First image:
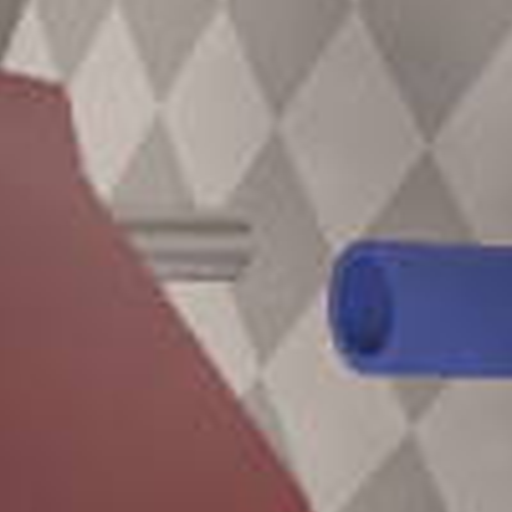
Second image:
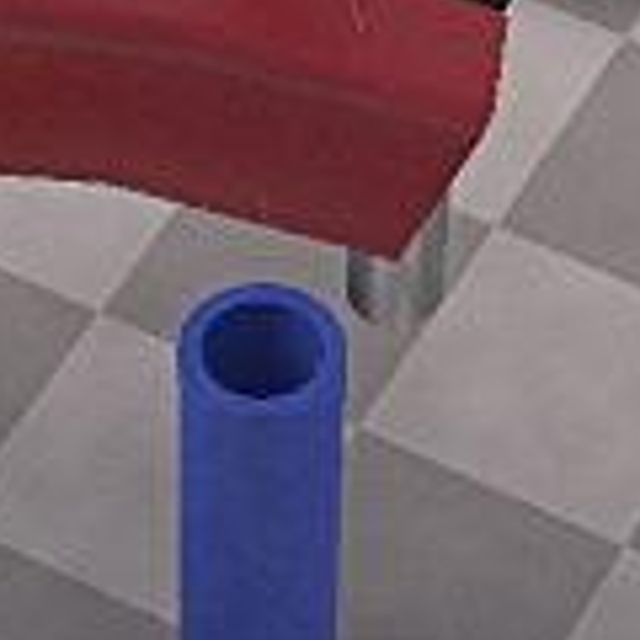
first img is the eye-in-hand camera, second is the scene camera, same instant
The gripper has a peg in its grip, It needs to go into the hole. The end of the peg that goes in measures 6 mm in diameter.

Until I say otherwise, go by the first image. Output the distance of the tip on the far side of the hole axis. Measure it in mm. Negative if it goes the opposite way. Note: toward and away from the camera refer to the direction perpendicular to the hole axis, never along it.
6.8
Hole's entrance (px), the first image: (364, 307)
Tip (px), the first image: (233, 245)
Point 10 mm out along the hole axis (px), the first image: (255, 303)
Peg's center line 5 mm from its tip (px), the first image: (179, 242)
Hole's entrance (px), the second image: (262, 349)
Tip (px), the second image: (394, 289)
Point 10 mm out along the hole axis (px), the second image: (263, 248)
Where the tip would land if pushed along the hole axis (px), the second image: (390, 368)
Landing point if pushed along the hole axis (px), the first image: (316, 248)
